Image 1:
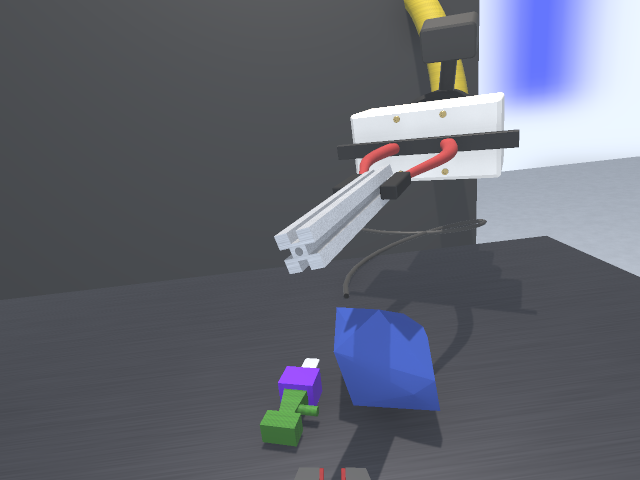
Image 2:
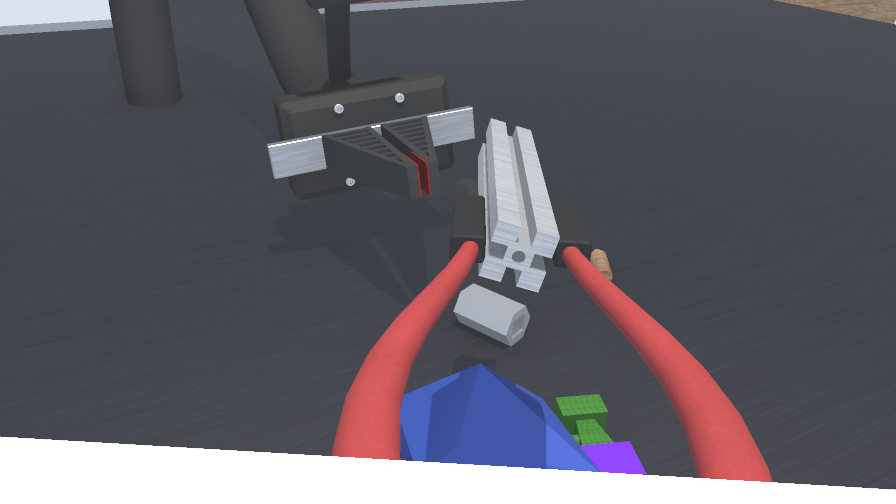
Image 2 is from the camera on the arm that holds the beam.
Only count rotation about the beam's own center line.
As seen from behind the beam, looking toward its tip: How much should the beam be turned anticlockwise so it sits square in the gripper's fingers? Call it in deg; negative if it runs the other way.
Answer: 14
